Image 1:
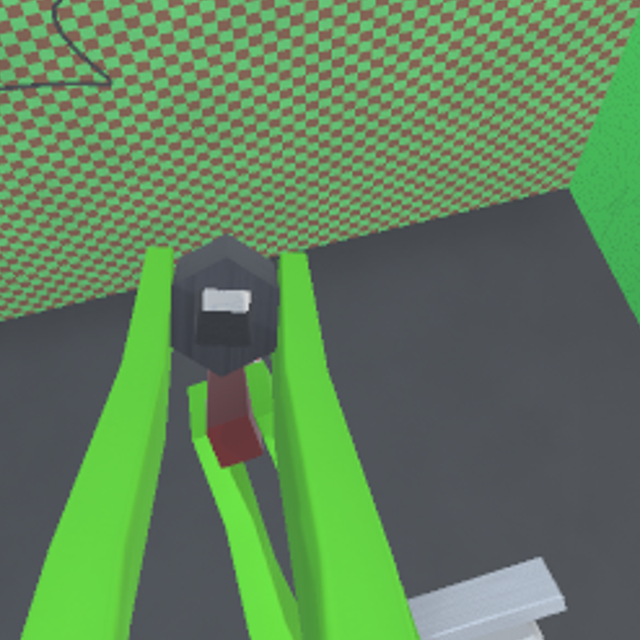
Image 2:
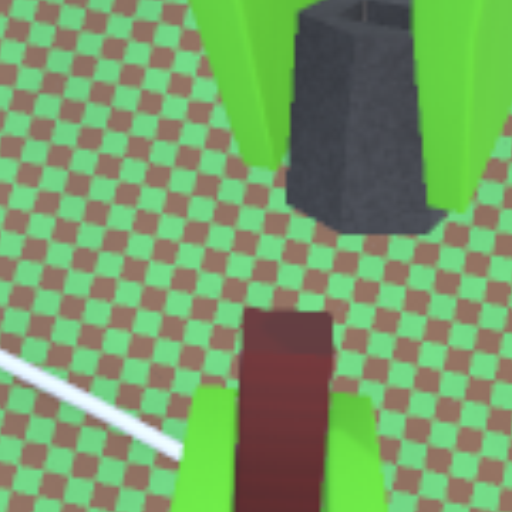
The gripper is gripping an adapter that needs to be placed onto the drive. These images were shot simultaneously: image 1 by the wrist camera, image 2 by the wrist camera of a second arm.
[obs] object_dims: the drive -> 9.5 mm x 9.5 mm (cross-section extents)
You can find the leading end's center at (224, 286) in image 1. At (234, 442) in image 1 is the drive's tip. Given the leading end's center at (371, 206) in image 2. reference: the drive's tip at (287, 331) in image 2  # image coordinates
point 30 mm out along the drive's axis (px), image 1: (237, 518)
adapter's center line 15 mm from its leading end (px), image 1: (224, 306)
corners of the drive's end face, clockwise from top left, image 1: (204, 430), (248, 414), (264, 454), (221, 469)
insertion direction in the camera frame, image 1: [0.00, -0.29, 0.96]
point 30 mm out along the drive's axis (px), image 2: (306, 42)
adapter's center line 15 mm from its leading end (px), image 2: (382, 84)
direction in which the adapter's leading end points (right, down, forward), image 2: [-0.06, 0.86, 0.51]
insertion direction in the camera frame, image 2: [-0.05, 0.84, 0.55]
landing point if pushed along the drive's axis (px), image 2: (371, 210)
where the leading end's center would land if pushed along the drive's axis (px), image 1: (224, 285)
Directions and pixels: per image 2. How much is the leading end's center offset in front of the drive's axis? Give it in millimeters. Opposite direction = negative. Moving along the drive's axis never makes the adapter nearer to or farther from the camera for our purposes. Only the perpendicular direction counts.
-32.4
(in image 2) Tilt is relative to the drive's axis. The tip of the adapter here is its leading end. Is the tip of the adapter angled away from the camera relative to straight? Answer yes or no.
no
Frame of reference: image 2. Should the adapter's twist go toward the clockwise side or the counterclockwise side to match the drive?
counterclockwise
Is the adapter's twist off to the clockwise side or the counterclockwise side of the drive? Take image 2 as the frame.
clockwise
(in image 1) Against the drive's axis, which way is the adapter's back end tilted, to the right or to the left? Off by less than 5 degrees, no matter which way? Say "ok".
ok
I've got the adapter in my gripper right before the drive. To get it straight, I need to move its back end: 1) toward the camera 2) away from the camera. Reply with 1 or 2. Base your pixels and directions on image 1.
2
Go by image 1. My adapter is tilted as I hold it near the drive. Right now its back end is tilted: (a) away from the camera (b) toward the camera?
b
